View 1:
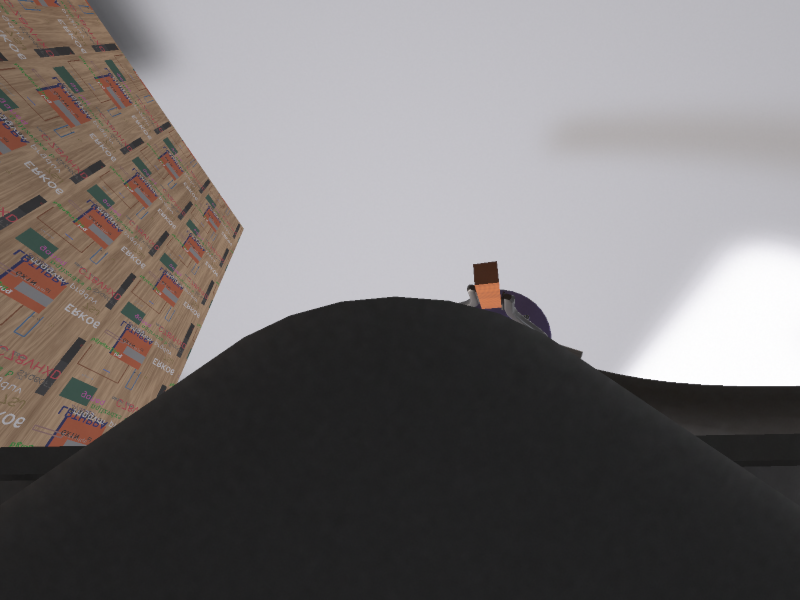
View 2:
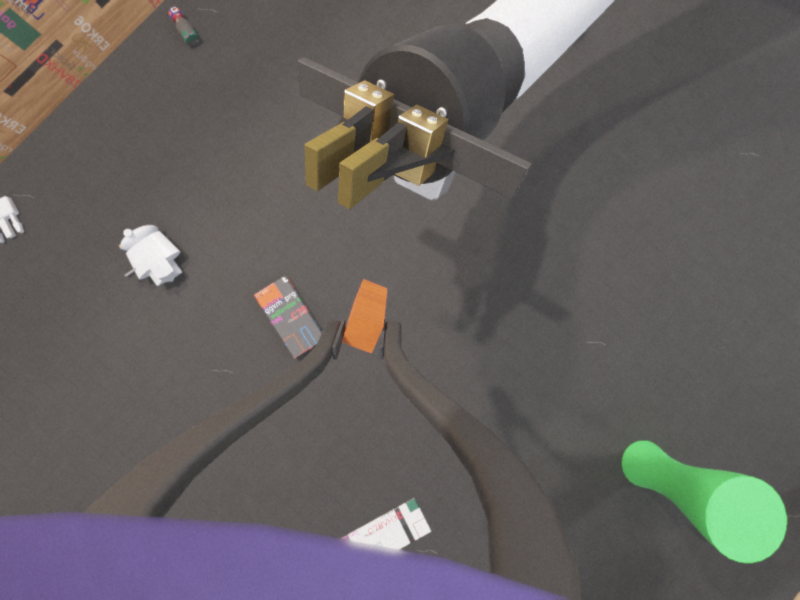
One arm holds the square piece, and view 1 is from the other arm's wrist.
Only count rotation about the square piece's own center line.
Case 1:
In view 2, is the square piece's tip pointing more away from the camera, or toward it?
away

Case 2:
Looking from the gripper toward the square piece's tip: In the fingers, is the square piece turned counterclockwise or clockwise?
clockwise

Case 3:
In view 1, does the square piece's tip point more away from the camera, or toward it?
toward
